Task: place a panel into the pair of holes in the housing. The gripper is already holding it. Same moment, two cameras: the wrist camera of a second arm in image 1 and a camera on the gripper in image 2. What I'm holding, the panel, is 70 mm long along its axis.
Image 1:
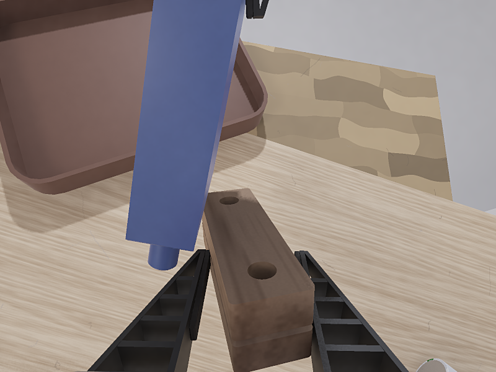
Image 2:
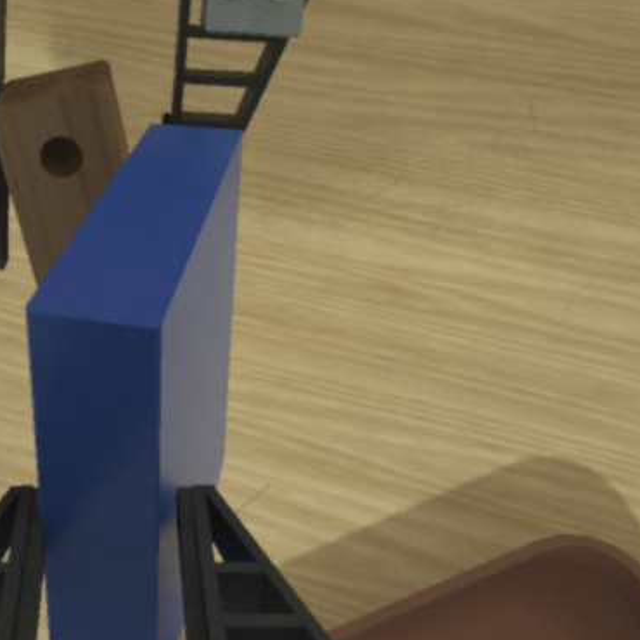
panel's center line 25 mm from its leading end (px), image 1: (190, 149)
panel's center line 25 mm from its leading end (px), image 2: (174, 349)

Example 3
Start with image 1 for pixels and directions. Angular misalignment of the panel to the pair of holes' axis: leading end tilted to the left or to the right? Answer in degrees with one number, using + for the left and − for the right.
15

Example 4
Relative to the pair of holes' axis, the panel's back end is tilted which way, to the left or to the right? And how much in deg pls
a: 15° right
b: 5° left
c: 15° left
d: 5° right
a
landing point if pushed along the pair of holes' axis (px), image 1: (179, 232)

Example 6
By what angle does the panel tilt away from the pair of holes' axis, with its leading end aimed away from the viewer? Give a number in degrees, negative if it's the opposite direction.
-1
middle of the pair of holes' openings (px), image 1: (242, 228)
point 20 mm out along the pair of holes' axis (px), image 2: (87, 325)
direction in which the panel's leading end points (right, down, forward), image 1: [-0.22, 0.93, 0.30]
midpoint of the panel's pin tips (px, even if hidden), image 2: (201, 278)
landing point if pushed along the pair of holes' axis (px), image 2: (200, 271)
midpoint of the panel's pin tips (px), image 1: (178, 224)
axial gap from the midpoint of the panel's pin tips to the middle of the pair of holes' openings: 0.003 m

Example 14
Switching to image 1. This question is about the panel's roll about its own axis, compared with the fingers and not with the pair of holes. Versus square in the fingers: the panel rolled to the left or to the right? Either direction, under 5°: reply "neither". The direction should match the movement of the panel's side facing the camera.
neither
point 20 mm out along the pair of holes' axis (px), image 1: (239, 170)

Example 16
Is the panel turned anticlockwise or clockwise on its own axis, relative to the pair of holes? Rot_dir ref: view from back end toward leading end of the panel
clockwise
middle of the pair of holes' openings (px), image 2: (91, 274)

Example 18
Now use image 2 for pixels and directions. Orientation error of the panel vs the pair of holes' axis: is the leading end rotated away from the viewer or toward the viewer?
toward

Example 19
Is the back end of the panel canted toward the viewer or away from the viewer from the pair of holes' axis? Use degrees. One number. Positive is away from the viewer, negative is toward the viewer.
2
